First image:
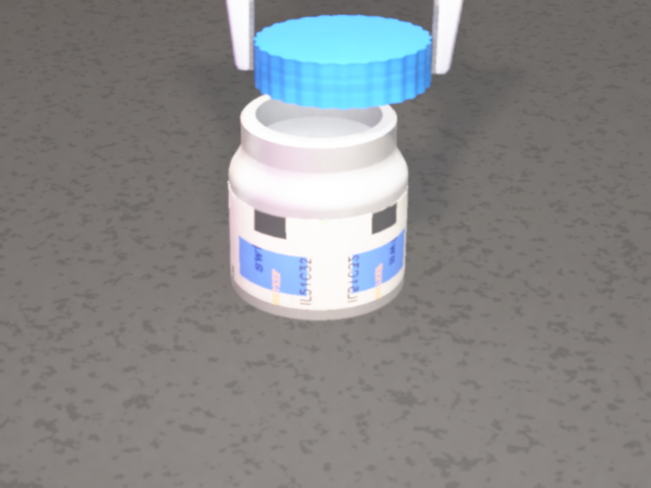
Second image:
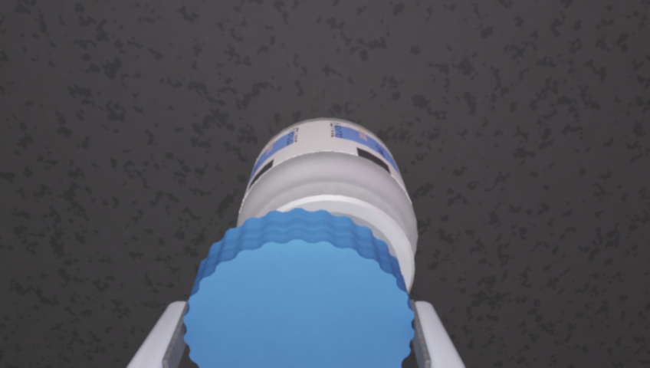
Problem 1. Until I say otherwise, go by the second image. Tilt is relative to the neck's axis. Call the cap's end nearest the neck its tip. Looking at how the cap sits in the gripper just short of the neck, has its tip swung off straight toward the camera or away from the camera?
Its tip has swung 3° toward the camera.
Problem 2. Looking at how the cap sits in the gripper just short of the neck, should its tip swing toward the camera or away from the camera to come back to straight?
Its tip should swing 3° away from the camera.
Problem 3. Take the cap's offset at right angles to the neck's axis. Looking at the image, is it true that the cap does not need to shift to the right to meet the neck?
No
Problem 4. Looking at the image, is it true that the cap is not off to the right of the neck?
Yes
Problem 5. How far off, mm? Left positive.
7.5 mm
